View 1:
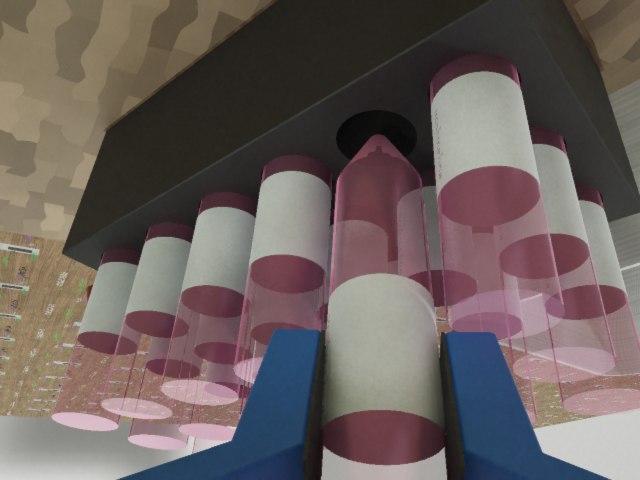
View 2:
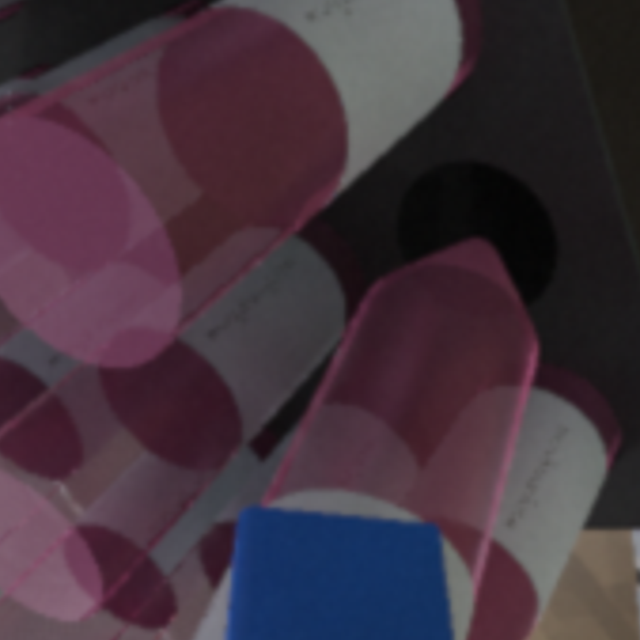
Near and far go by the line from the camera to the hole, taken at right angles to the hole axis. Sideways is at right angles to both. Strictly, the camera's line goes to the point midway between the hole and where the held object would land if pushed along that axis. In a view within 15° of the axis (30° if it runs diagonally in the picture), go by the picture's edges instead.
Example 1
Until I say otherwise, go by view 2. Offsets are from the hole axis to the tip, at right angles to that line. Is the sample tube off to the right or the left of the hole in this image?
The right
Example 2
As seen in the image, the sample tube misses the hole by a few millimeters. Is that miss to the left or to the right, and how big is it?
To the right, 1.3 mm
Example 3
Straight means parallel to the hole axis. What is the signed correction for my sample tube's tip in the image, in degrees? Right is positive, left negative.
9.9°
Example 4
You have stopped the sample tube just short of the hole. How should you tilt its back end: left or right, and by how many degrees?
Left, 9.9°
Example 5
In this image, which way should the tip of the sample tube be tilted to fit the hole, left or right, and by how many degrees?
Right, 9.9 degrees
